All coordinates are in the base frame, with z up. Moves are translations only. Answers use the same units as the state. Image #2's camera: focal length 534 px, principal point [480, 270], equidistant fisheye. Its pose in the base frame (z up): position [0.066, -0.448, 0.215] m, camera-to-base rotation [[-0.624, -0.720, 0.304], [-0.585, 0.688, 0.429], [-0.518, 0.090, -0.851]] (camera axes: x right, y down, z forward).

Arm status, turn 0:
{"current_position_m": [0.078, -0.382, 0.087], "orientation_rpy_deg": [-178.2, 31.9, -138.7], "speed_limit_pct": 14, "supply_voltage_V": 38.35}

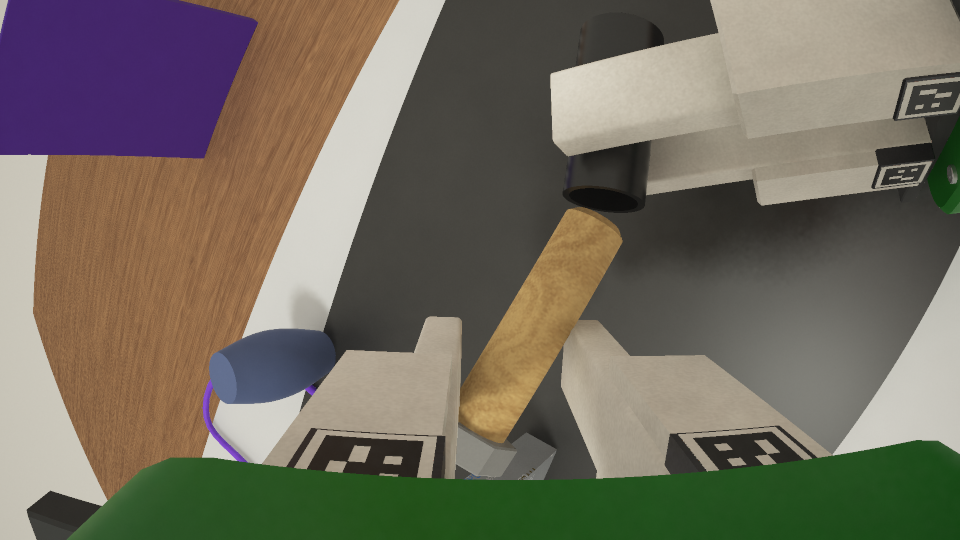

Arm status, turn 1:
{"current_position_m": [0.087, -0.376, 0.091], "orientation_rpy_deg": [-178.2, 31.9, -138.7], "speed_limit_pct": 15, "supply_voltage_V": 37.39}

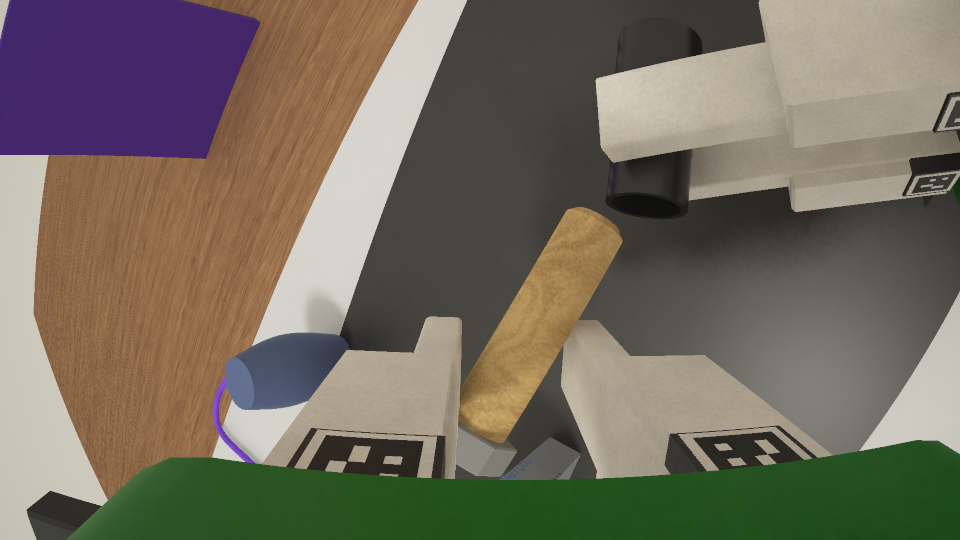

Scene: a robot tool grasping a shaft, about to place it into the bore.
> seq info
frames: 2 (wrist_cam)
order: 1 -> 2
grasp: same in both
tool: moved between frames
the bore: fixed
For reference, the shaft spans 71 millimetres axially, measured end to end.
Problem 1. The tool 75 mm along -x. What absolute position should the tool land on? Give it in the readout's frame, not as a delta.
[0.012, -0.376, 0.091]
